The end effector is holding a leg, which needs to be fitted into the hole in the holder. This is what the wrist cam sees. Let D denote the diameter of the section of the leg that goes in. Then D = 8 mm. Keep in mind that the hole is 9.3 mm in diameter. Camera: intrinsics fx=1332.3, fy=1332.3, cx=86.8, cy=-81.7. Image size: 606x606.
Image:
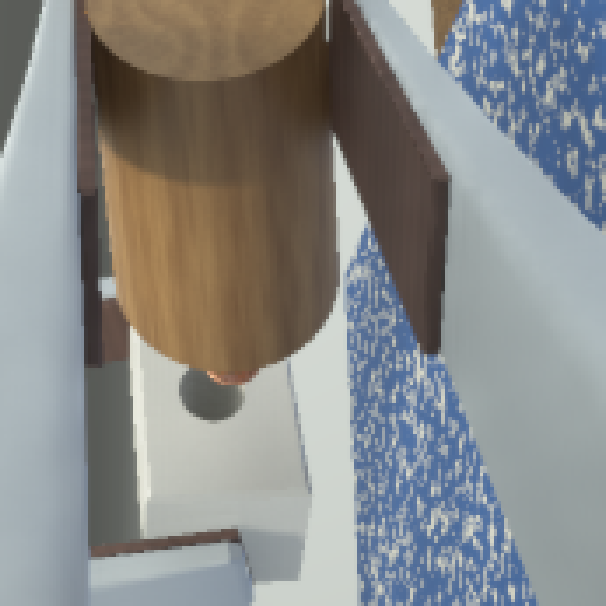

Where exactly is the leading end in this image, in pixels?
(232,359)
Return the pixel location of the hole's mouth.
(211,390)
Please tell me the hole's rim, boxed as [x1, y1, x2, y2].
[178, 361, 245, 421]
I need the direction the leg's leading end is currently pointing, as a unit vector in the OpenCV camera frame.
[0.11, 0.73, 0.67]
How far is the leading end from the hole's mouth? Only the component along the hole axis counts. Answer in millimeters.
12 mm
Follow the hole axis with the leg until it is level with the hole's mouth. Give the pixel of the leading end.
(228,409)
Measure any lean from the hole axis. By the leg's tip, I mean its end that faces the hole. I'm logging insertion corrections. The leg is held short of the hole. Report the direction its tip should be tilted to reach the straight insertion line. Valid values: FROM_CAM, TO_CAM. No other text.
TO_CAM
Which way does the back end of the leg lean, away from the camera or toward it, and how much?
Toward the camera, 4 degrees.
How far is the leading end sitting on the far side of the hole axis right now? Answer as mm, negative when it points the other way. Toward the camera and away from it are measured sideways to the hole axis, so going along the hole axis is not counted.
-3
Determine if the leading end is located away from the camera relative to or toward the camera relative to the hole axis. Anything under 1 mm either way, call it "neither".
Toward
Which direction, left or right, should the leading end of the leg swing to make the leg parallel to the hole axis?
Left
